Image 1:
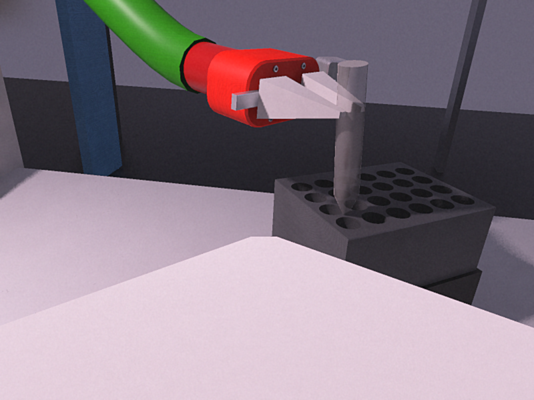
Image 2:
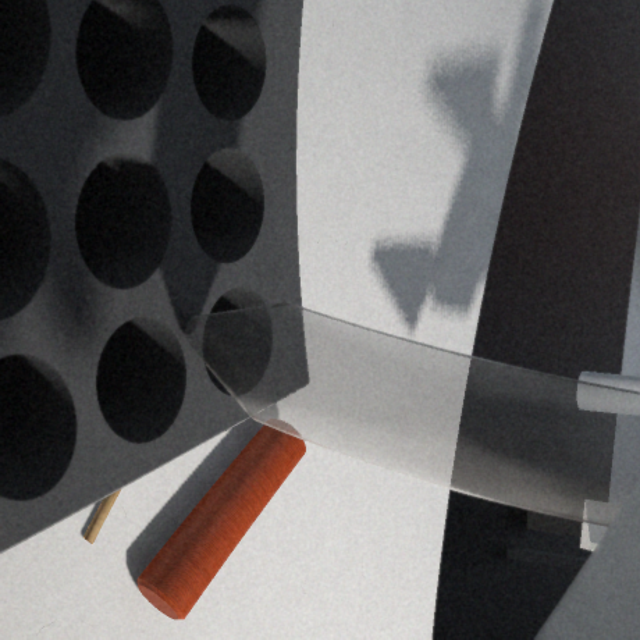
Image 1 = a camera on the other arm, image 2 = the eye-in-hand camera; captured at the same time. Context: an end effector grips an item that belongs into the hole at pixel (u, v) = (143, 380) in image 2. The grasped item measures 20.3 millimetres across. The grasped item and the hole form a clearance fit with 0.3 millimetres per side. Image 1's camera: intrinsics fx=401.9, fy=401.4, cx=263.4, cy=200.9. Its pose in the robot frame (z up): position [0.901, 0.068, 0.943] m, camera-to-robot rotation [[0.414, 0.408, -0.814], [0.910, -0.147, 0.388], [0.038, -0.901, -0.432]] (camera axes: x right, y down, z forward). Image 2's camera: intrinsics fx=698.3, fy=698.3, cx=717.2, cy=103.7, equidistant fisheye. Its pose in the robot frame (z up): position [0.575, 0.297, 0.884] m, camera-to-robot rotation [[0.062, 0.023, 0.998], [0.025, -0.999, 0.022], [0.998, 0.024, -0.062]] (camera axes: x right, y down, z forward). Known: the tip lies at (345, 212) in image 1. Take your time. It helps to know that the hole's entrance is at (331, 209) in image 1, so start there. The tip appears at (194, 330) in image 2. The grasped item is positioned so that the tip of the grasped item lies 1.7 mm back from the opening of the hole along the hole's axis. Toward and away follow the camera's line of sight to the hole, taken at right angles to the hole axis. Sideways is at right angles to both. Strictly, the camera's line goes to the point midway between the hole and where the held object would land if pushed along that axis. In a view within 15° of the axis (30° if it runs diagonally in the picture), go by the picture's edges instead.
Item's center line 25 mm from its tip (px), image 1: (346, 186)
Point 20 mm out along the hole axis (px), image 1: (333, 188)
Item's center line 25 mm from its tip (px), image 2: (310, 375)
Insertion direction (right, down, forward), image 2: [-1.00, -0.02, 0.06]
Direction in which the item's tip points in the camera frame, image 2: [-0.99, -0.16, 0.02]
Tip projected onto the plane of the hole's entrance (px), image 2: (188, 328)
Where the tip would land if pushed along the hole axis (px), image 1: (345, 214)
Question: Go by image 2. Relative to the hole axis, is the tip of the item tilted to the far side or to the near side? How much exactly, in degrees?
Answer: 6.1° to the near side
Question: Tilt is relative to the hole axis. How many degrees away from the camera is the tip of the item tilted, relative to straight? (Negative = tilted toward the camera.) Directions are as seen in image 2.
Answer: -6.1°
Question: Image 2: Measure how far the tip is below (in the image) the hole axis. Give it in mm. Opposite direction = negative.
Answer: -10.9
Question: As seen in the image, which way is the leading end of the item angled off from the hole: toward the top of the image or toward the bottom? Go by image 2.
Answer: top
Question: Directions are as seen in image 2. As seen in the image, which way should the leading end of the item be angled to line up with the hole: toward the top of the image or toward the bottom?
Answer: bottom
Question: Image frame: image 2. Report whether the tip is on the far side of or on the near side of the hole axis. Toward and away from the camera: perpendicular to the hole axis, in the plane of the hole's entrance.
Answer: Far side
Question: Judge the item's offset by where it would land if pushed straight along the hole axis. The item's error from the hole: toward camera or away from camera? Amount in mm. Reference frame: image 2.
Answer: Away from camera, 8.2 mm.
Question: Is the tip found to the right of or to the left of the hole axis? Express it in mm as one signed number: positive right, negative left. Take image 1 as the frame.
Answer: 12.1
